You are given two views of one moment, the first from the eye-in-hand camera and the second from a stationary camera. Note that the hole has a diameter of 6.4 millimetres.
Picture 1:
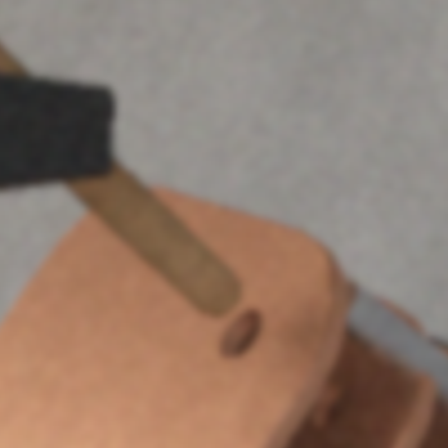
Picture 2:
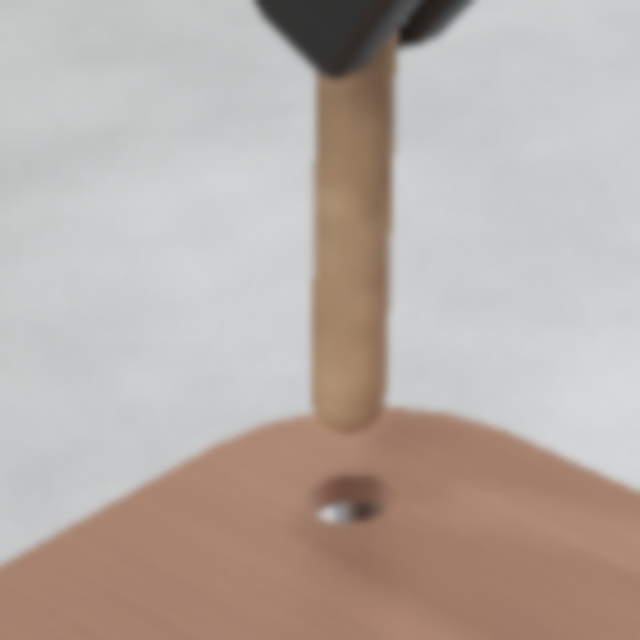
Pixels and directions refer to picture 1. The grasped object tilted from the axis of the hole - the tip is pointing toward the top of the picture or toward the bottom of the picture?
down
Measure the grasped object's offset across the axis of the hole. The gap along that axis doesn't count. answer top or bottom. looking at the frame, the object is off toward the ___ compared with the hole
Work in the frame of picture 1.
top
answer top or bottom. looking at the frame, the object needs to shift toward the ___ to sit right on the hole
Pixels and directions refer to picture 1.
bottom
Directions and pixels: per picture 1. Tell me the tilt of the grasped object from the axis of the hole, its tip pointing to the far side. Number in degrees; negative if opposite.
10
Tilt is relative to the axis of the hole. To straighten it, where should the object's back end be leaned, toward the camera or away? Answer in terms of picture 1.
It should be leaned away from the camera.
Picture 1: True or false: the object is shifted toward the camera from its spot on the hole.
True
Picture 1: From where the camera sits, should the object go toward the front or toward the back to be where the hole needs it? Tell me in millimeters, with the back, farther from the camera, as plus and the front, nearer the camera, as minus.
+1.4 mm
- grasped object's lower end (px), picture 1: [229, 304]
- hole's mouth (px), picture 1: [240, 334]
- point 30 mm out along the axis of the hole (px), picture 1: [37, 181]
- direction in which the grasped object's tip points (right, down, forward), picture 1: [0.58, 0.62, 0.53]
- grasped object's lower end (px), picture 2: [347, 430]
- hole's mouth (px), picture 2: [351, 498]
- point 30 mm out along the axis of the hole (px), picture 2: [323, 123]
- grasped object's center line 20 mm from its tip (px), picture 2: [354, 164]
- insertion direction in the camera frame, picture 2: [0.04, 0.86, 0.50]
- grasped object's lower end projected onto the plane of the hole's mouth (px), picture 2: [351, 480]
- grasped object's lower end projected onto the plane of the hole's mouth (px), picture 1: [257, 324]
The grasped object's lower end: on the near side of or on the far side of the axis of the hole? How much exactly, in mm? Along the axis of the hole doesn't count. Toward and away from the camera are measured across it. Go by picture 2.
far side, 2.3 mm
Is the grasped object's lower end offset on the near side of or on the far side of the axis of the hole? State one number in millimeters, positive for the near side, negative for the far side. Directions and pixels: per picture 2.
-2.3
